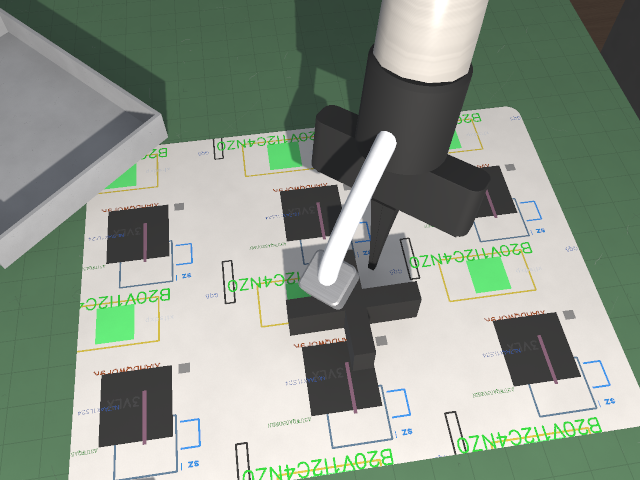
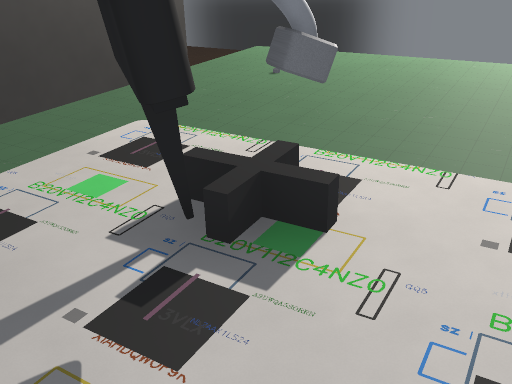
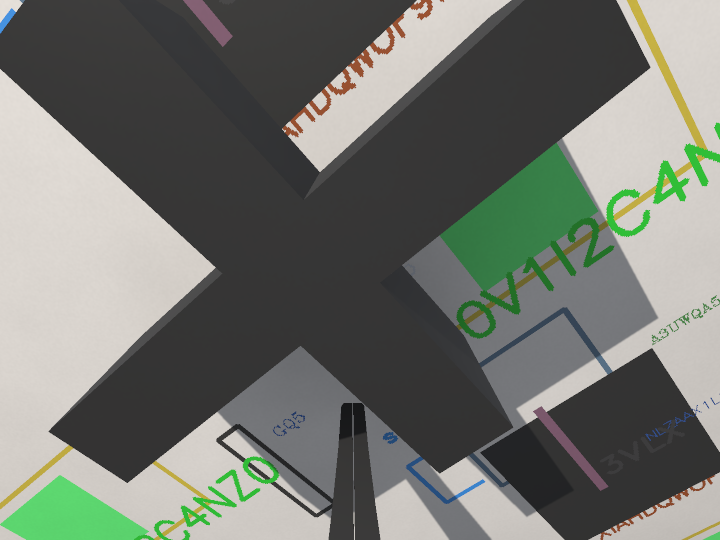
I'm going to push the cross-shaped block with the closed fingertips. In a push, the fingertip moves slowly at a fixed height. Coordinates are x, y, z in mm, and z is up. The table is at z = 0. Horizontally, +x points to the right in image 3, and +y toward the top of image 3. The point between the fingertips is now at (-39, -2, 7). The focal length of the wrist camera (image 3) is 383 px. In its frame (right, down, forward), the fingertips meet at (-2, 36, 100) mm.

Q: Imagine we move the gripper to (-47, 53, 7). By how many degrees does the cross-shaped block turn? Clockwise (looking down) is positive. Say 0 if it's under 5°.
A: 0

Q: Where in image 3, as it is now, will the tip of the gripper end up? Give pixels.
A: (312, 200)

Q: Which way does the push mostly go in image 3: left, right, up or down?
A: up

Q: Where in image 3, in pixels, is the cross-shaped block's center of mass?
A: (311, 246)

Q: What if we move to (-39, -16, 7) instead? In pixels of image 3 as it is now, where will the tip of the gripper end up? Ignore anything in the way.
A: (355, 450)

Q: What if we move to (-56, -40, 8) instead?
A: (297, 518)
